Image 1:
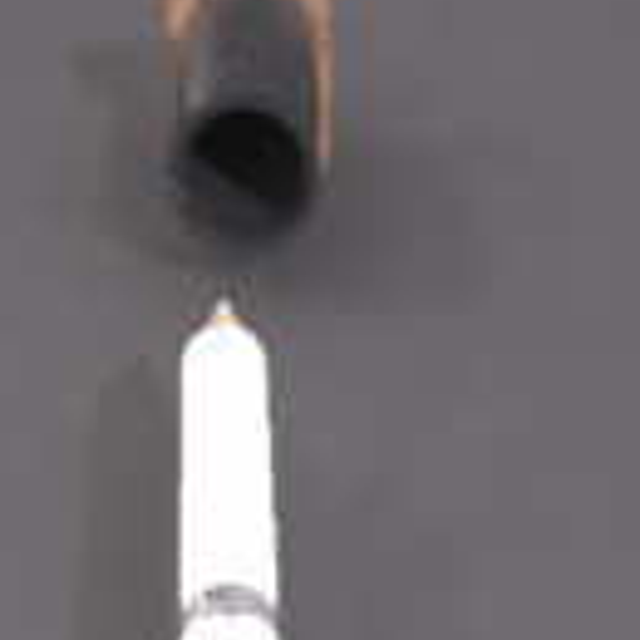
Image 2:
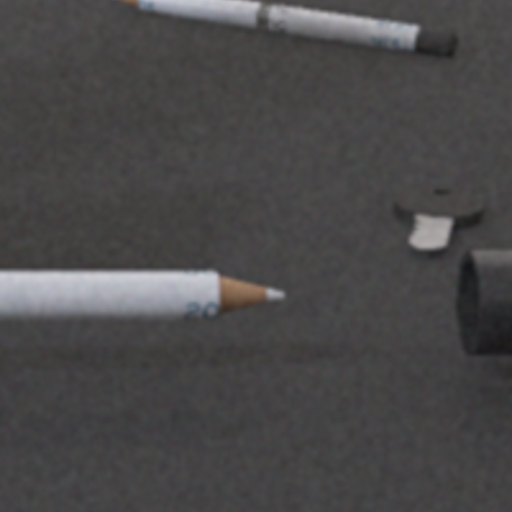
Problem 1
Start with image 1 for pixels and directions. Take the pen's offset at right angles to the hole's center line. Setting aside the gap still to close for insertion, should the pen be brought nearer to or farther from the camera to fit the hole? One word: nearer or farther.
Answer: farther
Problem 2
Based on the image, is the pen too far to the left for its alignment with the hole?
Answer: Yes
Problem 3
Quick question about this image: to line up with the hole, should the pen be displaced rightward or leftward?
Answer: It should be displaced rightward.
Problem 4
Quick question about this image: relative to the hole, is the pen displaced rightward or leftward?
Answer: It's displaced leftward.
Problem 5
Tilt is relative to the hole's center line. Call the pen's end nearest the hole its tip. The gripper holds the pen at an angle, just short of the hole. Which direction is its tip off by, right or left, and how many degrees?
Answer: Left, 2 degrees
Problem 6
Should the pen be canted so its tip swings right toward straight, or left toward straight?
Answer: Right
